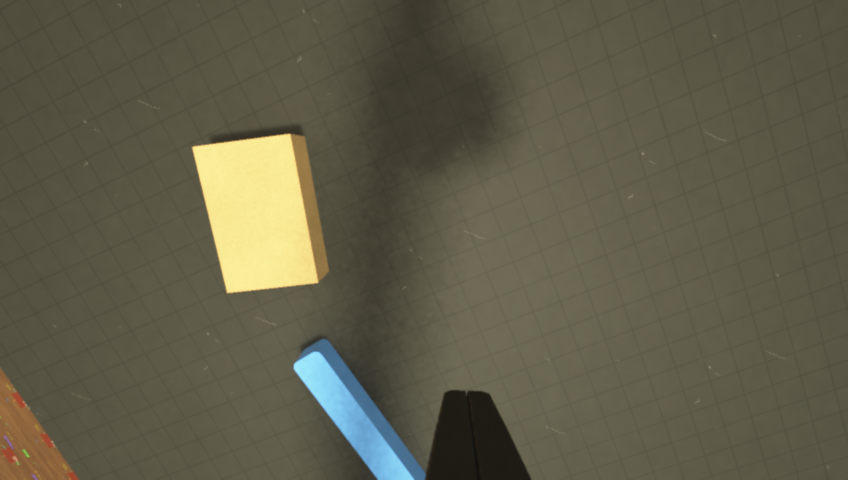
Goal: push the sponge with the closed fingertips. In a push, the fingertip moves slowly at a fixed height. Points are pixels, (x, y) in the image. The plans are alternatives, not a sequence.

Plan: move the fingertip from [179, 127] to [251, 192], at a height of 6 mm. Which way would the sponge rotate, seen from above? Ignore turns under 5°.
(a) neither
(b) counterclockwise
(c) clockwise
c

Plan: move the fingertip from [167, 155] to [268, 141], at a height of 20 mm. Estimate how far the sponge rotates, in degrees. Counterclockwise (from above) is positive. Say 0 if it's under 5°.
-37

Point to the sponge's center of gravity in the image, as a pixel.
[266, 214]
